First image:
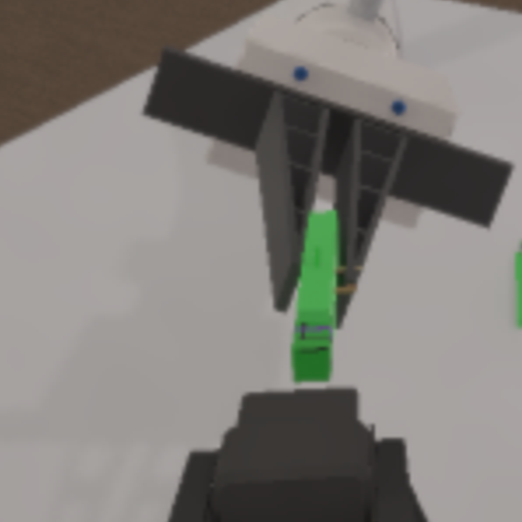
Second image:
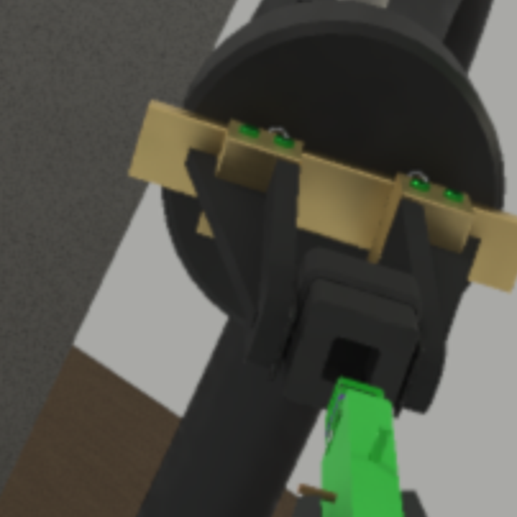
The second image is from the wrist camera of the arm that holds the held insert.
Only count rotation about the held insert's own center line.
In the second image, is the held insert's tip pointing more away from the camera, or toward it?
Away
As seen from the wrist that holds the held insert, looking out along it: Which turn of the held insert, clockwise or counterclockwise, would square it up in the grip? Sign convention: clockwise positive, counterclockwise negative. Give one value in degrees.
-21
